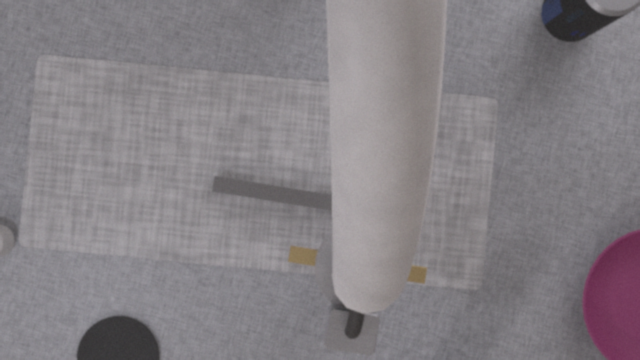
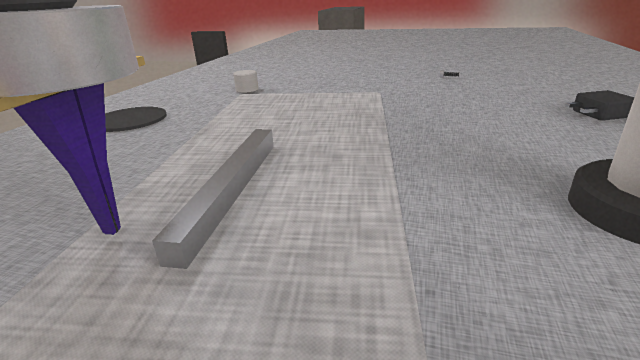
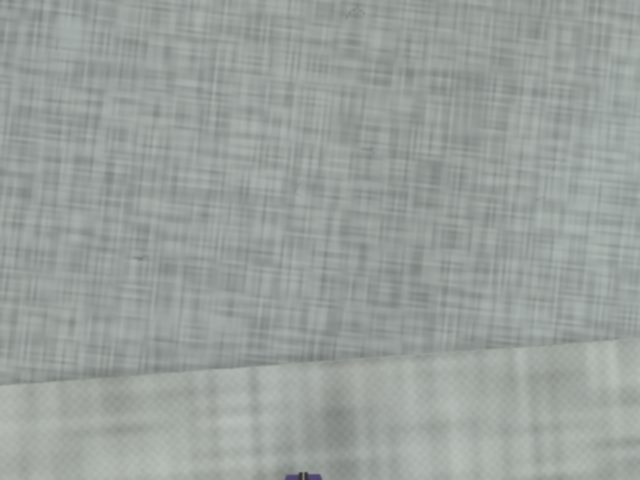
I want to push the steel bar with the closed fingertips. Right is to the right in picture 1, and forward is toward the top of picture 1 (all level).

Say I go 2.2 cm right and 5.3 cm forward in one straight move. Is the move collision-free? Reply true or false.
false
